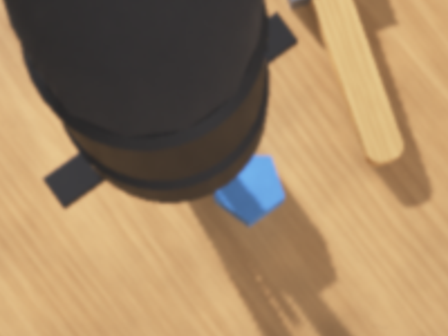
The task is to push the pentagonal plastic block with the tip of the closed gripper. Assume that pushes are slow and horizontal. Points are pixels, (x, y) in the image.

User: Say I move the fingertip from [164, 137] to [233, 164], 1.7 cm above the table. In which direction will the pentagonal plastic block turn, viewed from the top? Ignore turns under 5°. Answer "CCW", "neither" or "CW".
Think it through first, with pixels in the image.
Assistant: In the image, it goes mostly right.
The center of mass is at [249, 189].
The push's line passes above the center of mass.
Pushing right, above the center of mass, turns it clockwise.
Answer: CW
